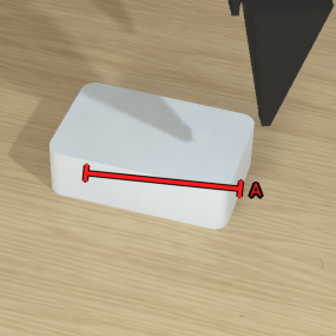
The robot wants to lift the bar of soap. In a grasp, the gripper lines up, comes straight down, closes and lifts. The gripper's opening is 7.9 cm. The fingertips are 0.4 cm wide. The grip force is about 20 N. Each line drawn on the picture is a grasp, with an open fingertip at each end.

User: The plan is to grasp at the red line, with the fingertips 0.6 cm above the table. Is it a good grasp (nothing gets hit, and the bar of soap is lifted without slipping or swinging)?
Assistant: No
